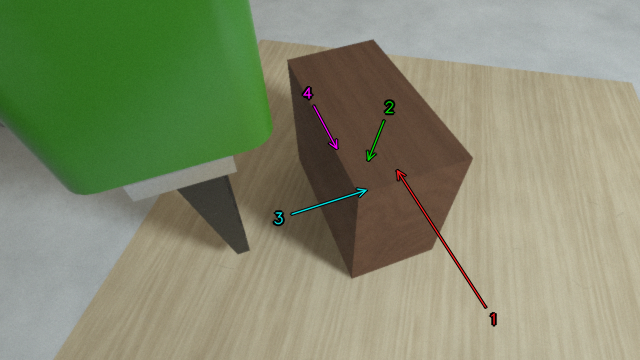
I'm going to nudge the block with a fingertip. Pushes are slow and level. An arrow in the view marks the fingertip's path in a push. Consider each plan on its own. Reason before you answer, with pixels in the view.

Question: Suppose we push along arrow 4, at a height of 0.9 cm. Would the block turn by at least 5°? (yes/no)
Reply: Center of mass: [362, 158]
Path: [313, 105] to [336, 148]
The line of the push goes through the center of mass.
That leaves almost no lever to turn it.
Answer: no

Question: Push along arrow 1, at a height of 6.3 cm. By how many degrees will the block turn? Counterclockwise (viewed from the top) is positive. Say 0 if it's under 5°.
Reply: Center of mass: [362, 158]
Path: [485, 307] to [397, 170]
The line of the push goes through the center of mass.
That leaves almost no lever to turn it.
Answer: 0
